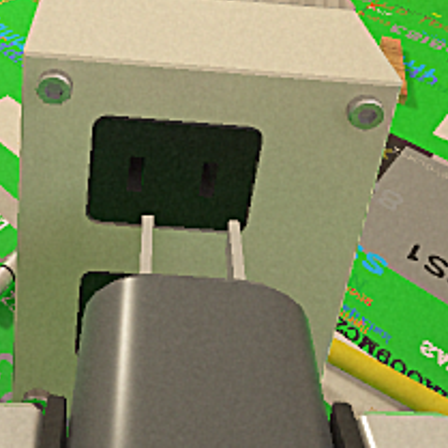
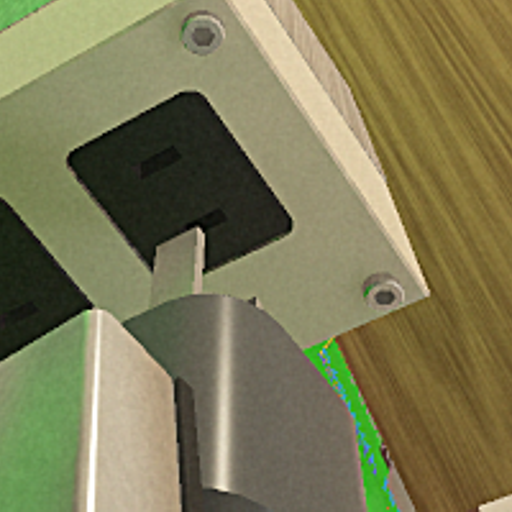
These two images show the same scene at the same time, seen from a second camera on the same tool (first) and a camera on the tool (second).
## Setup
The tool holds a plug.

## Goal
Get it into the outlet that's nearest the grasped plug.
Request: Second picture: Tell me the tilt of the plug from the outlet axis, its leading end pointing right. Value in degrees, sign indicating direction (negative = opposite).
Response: 5
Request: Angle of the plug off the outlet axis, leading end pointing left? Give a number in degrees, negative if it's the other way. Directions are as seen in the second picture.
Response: -5
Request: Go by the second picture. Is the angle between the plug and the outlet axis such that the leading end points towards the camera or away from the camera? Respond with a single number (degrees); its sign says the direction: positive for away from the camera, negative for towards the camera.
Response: 0
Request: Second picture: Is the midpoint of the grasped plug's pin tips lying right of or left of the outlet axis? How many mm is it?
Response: 3.5 mm right
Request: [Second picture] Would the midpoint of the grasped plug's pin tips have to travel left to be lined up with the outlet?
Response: Yes
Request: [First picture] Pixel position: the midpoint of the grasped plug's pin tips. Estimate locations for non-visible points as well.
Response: (189, 231)
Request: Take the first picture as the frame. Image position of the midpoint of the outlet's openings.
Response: (172, 177)
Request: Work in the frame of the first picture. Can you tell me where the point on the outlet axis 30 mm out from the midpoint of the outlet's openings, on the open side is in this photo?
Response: (182, 339)
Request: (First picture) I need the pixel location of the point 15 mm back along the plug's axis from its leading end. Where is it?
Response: (191, 329)
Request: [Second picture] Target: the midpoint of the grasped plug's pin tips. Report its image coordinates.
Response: (209, 273)
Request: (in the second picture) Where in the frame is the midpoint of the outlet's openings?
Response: (180, 194)
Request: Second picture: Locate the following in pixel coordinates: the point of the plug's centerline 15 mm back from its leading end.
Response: (204, 381)
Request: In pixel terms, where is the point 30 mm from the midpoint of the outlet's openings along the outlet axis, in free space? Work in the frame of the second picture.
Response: (184, 382)
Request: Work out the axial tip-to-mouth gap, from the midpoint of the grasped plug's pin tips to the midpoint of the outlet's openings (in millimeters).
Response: 15.0
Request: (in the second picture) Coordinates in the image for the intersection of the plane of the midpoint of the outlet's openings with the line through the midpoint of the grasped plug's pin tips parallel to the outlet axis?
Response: (204, 192)
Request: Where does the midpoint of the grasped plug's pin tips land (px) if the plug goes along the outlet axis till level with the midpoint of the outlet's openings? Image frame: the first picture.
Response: (183, 163)
